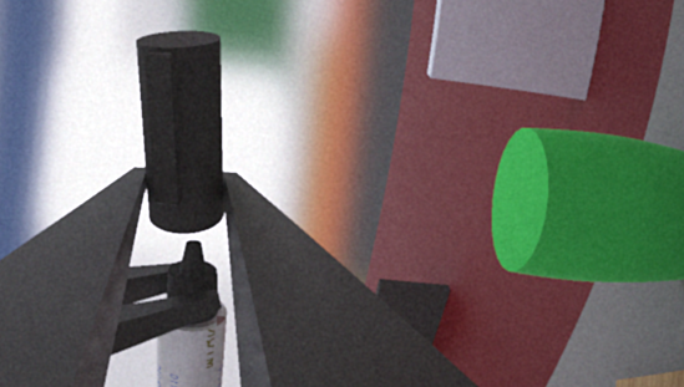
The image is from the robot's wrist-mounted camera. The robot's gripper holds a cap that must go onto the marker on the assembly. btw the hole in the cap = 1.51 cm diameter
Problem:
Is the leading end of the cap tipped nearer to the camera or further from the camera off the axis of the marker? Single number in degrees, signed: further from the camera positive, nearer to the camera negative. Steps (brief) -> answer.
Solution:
Leading end at (186, 215)
30 mm back along its center line: (180, 93)
If it were straight, that would be at (188, 90)
The difference has a component of 2.4 px nearer to the camera
At about 0.95 px/mm, that's 2.4 / 0.95 = 2.5 mm
Its tail end leans asin(2.5 / 30) = 5° that way, so its leading end points further from the camera
Answer: 5
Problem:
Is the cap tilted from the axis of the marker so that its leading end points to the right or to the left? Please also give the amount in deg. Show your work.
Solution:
Leading end at (186, 215)
30 mm back along its center line: (180, 93)
If it were straight, that would be at (188, 90)
The difference has a component of 7.7 px to the left
At about 4.59 px/mm, that's 7.7 / 4.59 = 1.7 mm
Its tail end leans asin(1.7 / 30) = 3° that way, so its leading end points to the right
Answer: 3° right
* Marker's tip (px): (193, 243)
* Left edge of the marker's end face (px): (185, 242)
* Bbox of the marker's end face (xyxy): [185, 239, 202, 246]
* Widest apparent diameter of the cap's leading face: 75 px
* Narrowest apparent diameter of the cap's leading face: 36 px
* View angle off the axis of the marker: 63°
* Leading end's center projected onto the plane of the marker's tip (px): (185, 244)
